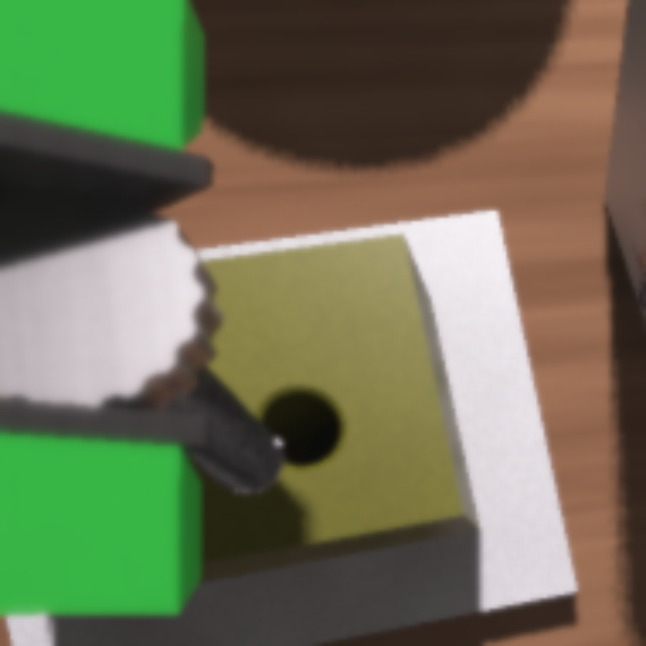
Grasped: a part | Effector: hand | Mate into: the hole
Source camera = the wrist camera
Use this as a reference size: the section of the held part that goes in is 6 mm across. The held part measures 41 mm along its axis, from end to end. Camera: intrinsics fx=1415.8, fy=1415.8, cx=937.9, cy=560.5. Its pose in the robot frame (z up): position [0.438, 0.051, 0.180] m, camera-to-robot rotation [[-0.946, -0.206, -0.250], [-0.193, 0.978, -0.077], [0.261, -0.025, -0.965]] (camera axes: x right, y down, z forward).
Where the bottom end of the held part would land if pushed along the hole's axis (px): (264, 468)
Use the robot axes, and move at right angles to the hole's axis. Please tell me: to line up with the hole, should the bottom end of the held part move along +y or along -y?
-y
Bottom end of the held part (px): (248, 461)
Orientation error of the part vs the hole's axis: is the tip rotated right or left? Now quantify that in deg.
Right, 3 deg
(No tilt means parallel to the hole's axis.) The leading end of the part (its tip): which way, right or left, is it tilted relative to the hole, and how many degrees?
Right, 3°
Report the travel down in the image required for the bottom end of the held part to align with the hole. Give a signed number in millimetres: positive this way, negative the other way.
-3.7
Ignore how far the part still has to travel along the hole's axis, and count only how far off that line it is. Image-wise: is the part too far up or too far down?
Too far down
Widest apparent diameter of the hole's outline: 83 px
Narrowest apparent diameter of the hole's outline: 76 px
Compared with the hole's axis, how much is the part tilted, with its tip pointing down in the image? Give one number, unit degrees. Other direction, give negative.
+9
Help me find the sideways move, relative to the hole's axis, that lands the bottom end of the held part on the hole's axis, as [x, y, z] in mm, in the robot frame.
[-2.1, -4.3, 0.0]
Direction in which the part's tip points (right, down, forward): [-0.21, 0.18, 0.96]
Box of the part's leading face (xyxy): [213, 429, 284, 493]
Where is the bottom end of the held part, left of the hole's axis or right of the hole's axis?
Left
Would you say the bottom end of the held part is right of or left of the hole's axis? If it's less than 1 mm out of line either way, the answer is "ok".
Left
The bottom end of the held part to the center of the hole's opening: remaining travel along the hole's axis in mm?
Unclear when looking along the axis: probably 0 to 16 mm. A side view would help.
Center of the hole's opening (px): (299, 428)
